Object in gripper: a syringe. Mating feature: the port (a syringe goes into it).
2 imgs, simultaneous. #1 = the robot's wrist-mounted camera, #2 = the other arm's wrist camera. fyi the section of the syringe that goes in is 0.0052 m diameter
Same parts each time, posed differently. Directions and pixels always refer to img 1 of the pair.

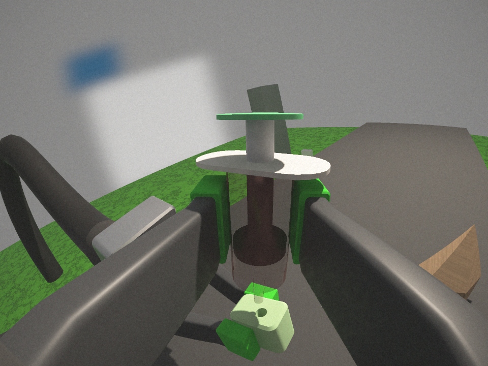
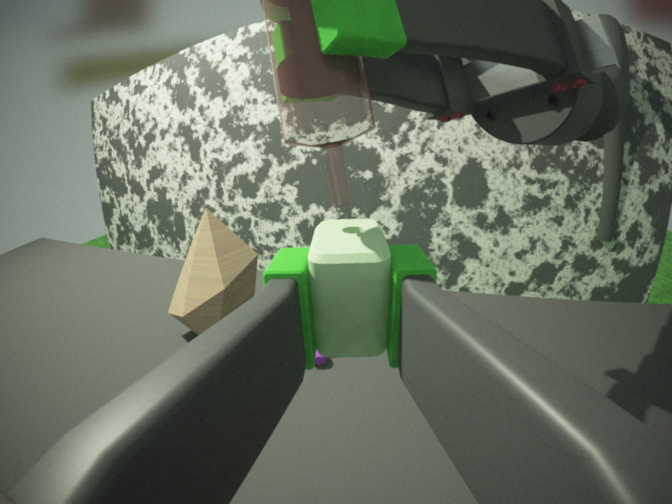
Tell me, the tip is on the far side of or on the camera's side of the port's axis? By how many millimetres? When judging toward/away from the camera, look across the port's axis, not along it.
far side, 2.3 mm
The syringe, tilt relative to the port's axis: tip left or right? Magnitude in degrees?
left, 14°
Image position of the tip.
(258, 300)
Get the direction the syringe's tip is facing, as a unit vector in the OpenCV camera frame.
[0.02, 0.94, 0.33]

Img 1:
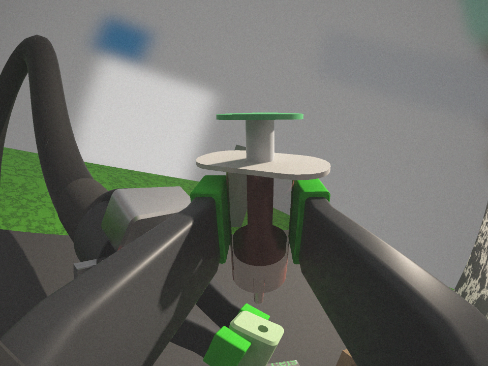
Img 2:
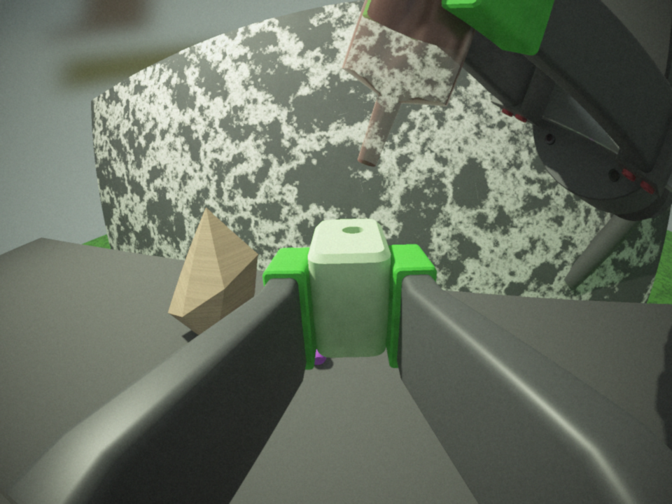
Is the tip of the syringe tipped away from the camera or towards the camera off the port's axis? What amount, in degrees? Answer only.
away, 19°
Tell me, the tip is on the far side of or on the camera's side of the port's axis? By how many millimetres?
camera's side, 2.2 mm
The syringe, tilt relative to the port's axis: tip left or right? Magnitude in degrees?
right, 11°
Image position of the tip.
(258, 300)
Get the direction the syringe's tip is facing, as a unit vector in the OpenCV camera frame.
[0.02, 0.94, 0.33]

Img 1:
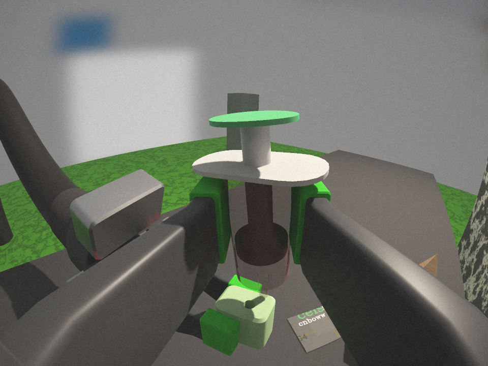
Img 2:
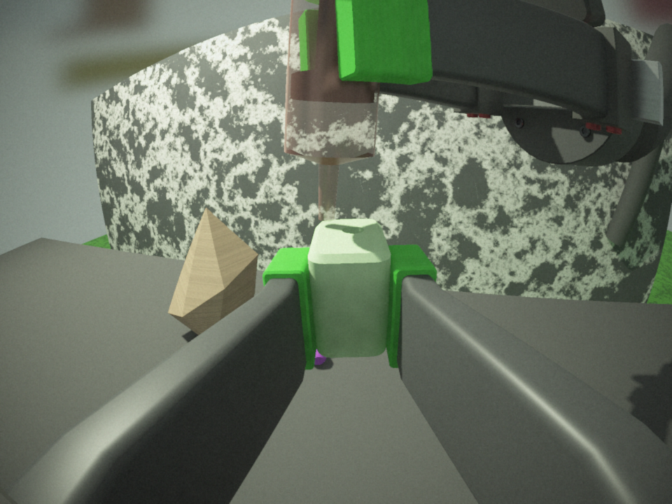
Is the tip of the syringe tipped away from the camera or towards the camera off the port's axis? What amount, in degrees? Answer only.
away, 5°
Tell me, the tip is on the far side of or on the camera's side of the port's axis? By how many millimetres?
far side, 4.7 mm
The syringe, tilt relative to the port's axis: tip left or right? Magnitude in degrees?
right, 3°
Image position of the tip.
(263, 295)
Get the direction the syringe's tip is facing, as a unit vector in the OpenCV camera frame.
[0.08, 0.91, 0.40]

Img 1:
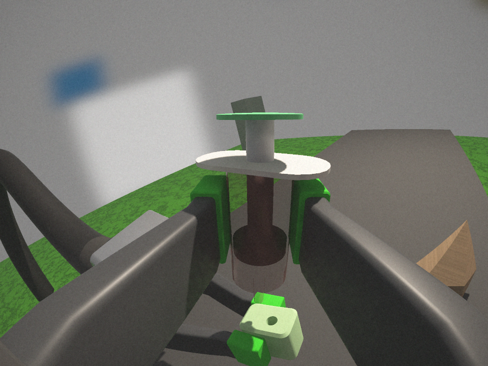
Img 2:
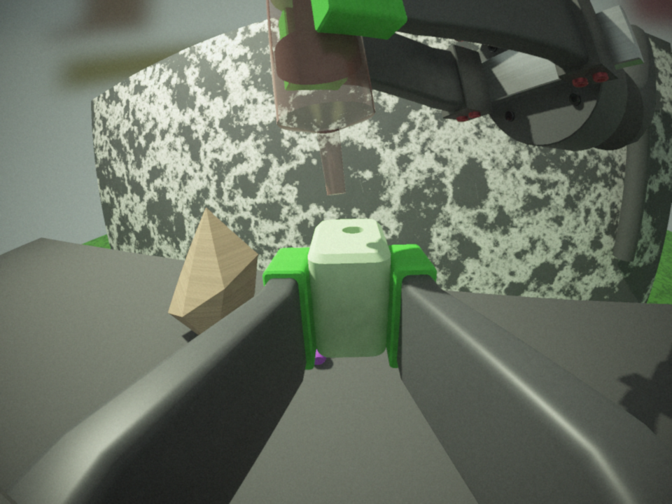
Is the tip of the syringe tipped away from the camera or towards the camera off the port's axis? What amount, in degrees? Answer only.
away, 5°
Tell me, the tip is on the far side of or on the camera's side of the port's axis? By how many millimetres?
far side, 6.4 mm
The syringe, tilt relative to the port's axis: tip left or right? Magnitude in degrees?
left, 15°
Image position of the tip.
(258, 300)
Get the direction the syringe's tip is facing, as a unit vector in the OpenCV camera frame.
[0.02, 0.94, 0.33]

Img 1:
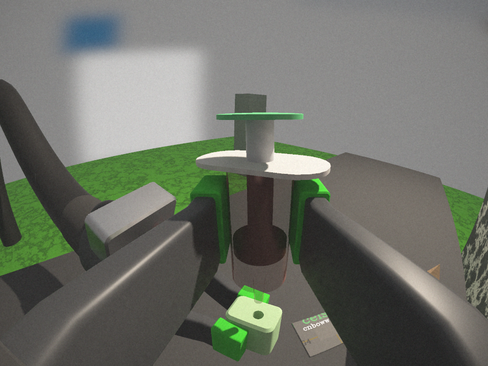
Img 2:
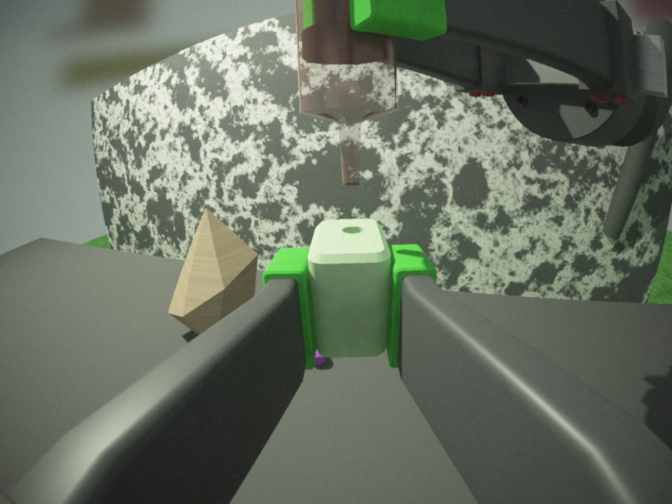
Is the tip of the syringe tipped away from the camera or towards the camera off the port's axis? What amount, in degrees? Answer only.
0°
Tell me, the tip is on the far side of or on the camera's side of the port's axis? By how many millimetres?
0.0 mm
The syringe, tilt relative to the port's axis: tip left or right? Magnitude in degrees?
0°
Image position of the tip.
(258, 300)
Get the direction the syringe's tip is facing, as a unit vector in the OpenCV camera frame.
[0.02, 0.94, 0.33]
